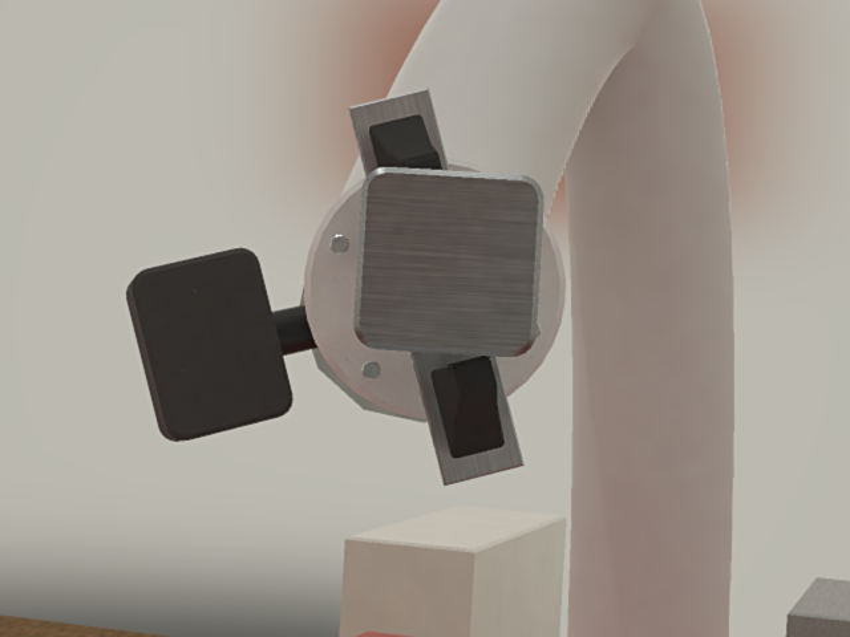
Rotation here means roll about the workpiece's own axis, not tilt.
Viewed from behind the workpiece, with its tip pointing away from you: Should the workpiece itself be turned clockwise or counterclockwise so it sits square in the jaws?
Clockwise

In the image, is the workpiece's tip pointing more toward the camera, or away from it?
Toward

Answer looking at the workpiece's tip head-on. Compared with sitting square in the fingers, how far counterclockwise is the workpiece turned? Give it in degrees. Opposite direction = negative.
-18

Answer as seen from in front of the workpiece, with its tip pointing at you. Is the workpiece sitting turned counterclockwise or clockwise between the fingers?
Clockwise
